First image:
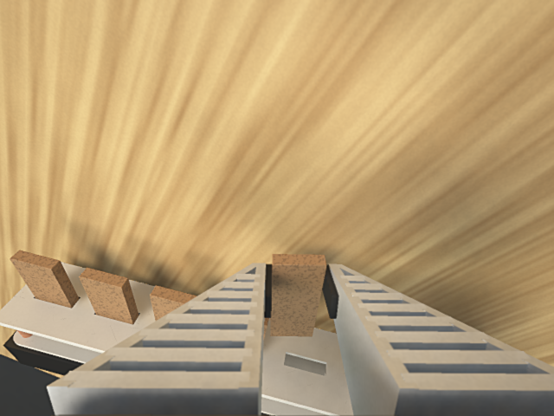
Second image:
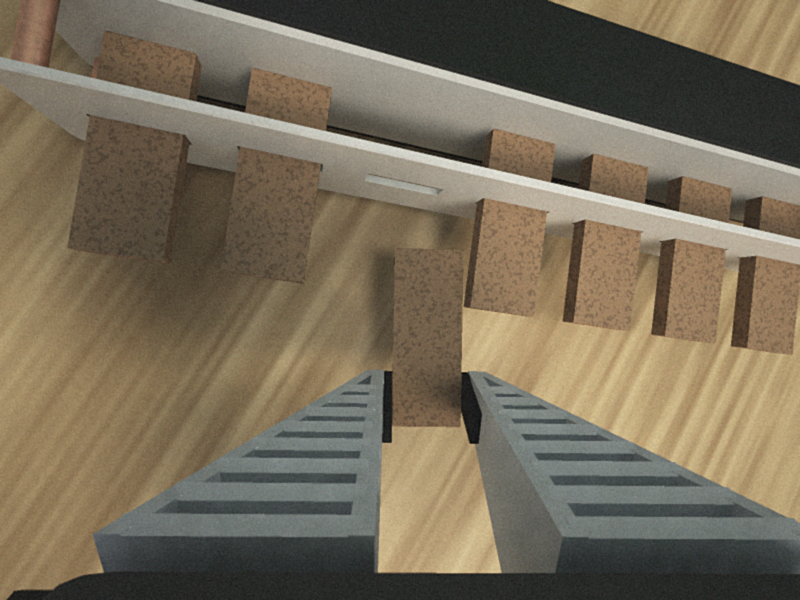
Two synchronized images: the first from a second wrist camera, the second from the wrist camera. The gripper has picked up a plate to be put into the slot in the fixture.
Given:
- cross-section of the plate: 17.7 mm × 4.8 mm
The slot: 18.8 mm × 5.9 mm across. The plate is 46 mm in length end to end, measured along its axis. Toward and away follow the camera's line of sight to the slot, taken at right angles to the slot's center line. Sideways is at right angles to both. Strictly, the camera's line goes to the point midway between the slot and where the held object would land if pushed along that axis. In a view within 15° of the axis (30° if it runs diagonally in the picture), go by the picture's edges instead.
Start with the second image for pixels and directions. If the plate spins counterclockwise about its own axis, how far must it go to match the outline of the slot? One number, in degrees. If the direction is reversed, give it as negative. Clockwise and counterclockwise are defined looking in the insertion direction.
-11

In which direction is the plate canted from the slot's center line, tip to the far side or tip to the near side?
near side

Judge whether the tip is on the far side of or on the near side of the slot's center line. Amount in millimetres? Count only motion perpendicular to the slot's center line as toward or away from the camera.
far side, 7.6 mm

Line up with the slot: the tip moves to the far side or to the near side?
near side
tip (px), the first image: (291, 331)
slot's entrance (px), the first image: (305, 363)
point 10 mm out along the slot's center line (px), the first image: (310, 353)
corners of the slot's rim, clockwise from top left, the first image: (285, 351), (326, 362), (325, 376), (283, 365)
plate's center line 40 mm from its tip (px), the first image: (297, 270)
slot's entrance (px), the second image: (404, 185)
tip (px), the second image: (428, 250)
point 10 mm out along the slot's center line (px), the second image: (398, 225)
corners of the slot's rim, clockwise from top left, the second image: (368, 173), (443, 189), (436, 195), (364, 180)
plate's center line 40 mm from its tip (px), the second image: (425, 402)
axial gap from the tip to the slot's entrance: 13.8 mm
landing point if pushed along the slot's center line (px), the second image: (435, 198)
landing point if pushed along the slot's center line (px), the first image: (285, 345)

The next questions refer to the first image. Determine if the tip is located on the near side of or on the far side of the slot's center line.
far side

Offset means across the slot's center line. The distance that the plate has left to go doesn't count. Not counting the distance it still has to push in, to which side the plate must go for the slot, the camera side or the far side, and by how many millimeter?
To the camera side, 2.9 mm.
